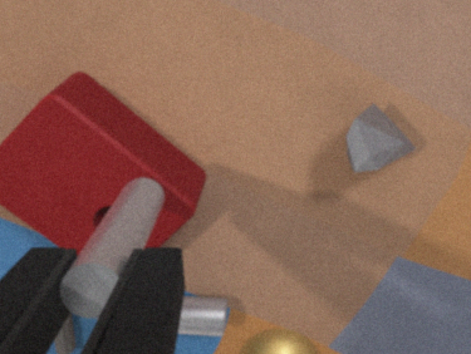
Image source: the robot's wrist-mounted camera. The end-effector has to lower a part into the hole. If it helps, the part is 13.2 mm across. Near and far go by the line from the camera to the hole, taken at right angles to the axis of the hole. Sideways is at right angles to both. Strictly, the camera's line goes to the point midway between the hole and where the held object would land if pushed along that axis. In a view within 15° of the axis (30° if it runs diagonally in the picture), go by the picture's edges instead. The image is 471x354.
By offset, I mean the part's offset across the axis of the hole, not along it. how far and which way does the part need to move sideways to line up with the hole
4 mm left
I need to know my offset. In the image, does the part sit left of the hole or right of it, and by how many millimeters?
Right of it, 4 mm
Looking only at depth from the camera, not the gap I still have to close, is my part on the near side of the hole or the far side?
It's on the near side.
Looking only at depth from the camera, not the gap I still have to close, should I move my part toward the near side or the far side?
Toward the far side.
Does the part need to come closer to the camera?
No.
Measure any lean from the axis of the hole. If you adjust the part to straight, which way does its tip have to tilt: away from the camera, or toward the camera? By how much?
Toward the camera, 10 degrees
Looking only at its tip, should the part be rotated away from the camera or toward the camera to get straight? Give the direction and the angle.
Toward the camera, 10°
